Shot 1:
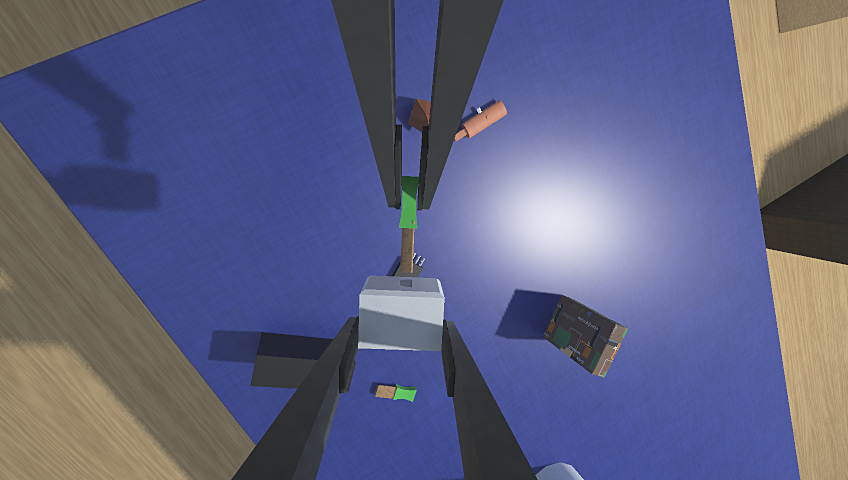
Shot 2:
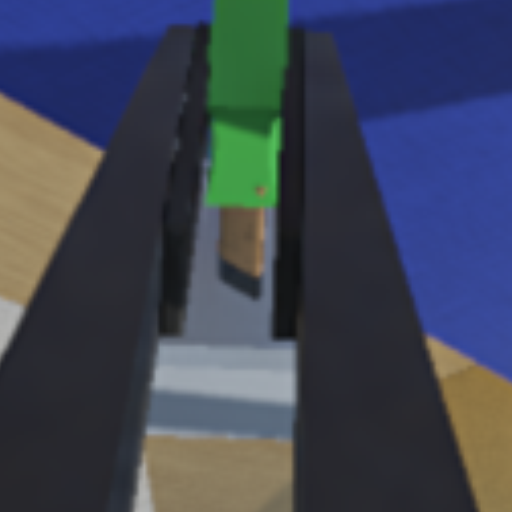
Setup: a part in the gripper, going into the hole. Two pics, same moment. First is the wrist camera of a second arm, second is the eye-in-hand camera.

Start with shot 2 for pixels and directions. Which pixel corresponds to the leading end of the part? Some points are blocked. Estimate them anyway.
[242, 225]
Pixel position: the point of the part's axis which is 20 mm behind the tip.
[245, 142]
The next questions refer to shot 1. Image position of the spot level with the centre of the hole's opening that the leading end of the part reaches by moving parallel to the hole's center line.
[405, 282]
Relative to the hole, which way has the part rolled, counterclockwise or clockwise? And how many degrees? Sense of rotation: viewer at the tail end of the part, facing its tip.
0 deg
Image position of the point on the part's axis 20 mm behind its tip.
[408, 223]
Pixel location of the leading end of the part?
[406, 269]
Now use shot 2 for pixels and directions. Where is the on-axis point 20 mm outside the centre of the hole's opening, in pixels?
[244, 167]
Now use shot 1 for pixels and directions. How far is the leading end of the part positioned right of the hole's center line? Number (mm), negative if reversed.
0.0
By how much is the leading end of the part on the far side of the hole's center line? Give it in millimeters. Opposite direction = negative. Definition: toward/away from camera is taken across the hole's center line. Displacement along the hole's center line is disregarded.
-0.1
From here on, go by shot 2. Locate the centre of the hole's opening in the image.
[241, 246]
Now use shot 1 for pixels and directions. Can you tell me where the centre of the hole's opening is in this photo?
[405, 282]
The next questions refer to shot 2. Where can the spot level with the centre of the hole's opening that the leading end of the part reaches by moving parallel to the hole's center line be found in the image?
[241, 247]
